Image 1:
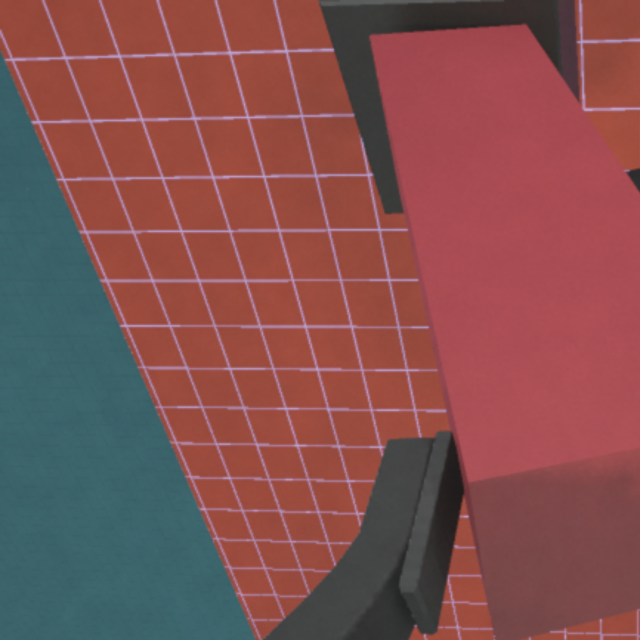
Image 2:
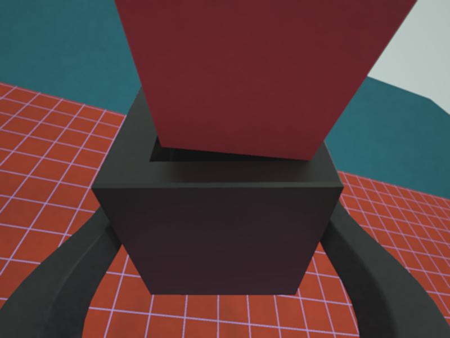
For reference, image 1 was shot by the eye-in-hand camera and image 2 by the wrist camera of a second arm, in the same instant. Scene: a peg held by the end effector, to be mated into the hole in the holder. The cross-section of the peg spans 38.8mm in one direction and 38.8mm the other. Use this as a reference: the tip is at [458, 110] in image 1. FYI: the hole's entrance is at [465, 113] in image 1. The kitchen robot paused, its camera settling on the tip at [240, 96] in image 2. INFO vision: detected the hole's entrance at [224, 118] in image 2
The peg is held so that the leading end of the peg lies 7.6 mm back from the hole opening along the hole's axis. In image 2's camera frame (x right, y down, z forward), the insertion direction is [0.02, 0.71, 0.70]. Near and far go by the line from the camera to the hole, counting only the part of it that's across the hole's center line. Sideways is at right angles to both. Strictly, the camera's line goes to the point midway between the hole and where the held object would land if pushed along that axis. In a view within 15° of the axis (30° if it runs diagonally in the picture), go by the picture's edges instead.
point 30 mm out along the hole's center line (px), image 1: [449, 172]
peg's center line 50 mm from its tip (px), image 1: [494, 201]
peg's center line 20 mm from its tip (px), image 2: [248, 34]
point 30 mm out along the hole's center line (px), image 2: [222, 10]
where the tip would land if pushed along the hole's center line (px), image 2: [239, 118]
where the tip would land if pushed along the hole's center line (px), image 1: [462, 96]
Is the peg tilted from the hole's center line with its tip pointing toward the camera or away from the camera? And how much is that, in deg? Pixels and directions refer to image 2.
away, 18 deg
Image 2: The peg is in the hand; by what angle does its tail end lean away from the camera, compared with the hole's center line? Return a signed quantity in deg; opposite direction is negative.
-18
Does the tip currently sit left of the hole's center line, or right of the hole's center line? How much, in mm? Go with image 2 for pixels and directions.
right, 5 mm
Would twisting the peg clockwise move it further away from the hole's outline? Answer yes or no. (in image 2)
Yes
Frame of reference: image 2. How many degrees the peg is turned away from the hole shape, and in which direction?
4° clockwise
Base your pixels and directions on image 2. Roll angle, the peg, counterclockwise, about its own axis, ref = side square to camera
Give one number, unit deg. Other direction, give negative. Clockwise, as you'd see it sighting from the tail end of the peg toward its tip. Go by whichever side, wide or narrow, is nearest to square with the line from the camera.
2
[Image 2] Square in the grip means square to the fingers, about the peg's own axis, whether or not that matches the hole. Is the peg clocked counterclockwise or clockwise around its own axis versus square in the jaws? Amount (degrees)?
clockwise, 4 deg
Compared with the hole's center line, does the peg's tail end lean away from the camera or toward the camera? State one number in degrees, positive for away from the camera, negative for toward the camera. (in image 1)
-11
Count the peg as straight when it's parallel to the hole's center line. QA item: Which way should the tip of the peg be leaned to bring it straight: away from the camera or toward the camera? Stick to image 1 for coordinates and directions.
The tip should be leaned 11° toward the camera.
